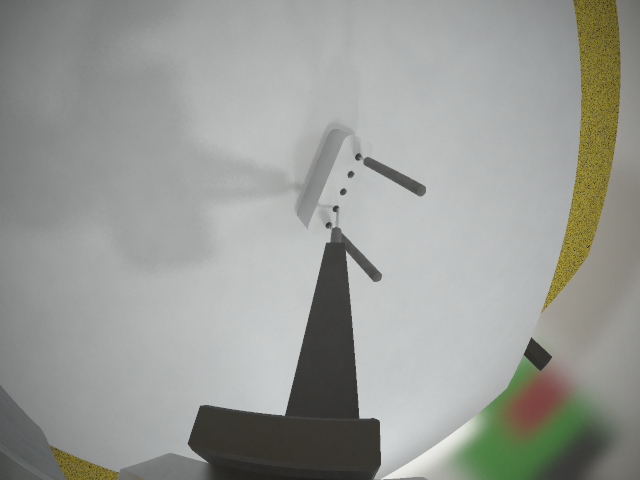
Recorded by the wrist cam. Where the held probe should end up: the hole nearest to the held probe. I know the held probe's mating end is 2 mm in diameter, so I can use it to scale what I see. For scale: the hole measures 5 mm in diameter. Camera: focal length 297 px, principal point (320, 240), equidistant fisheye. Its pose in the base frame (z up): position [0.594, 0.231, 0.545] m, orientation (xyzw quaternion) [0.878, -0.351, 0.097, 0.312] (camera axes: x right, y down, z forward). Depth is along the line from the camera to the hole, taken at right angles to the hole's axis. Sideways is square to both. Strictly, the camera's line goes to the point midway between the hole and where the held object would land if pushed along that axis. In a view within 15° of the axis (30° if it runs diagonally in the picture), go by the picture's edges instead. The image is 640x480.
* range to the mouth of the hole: 21.0 cm

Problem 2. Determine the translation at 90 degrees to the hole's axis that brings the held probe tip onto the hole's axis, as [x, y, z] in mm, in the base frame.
[-1.8, 0.2, 0.0]

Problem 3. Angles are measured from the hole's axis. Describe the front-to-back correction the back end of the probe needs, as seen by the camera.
Leaning away from the camera
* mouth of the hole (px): (336, 209)
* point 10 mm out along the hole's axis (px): (342, 214)
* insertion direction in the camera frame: [-0.39, -0.48, 0.79]

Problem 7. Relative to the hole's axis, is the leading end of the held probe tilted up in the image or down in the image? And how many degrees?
20° up
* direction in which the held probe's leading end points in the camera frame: [0.09, -0.52, 0.85]
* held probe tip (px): (338, 207)
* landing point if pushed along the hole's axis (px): (338, 207)
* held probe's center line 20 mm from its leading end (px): (337, 220)

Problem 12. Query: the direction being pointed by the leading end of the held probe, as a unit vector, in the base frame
[0.38, -0.28, -0.88]

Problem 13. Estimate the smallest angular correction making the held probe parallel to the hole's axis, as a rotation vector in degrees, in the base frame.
[16, 23, 0]
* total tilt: 28°
